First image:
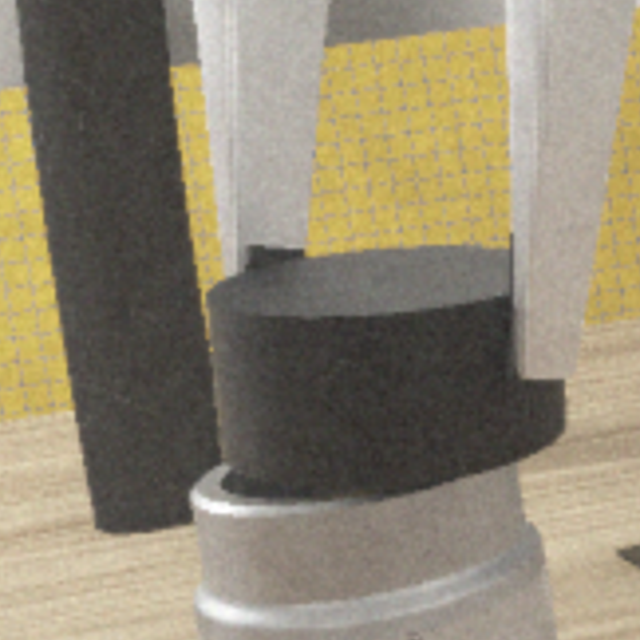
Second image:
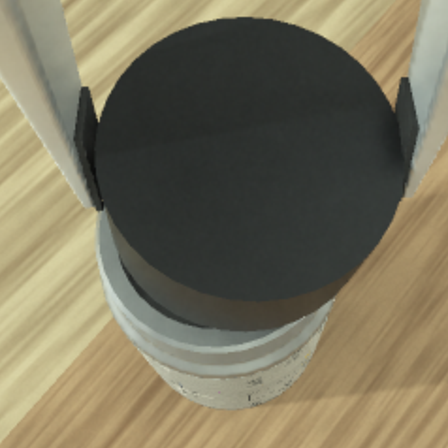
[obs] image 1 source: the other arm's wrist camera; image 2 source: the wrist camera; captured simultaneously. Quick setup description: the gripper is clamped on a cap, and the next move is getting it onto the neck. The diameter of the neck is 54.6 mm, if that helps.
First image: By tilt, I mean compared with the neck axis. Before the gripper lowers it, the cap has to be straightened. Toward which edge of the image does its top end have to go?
Left

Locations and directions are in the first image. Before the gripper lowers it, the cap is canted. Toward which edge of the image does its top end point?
Right

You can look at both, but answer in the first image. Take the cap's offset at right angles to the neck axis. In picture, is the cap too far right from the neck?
Yes

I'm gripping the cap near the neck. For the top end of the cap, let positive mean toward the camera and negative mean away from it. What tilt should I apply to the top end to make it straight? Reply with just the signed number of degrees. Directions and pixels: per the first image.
-4
